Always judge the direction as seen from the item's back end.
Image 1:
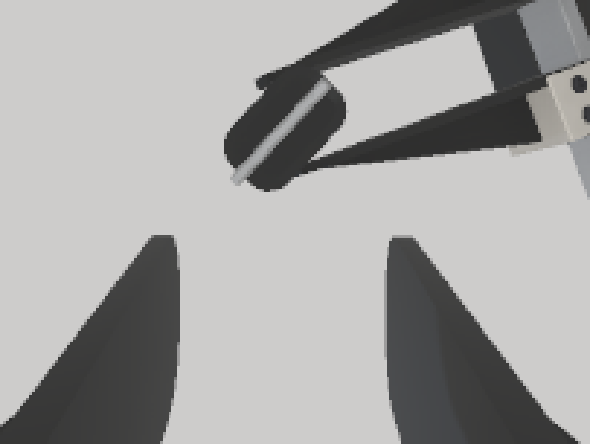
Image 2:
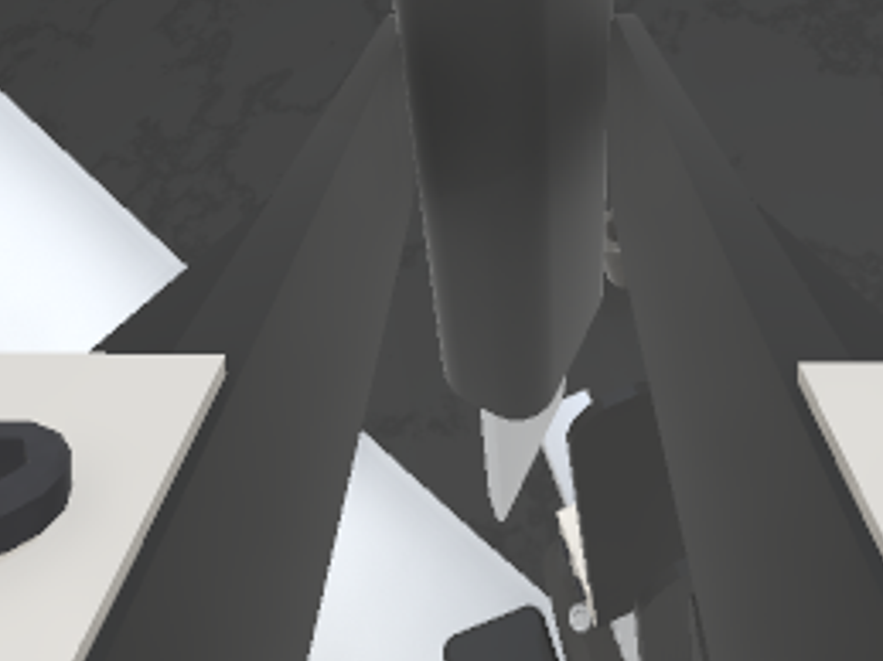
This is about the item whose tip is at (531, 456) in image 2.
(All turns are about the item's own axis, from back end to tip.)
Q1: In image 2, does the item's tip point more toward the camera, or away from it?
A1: Away
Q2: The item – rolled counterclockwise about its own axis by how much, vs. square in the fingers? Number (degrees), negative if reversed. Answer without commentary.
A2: -27.1
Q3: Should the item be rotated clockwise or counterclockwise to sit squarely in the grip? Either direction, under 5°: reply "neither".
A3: Counterclockwise
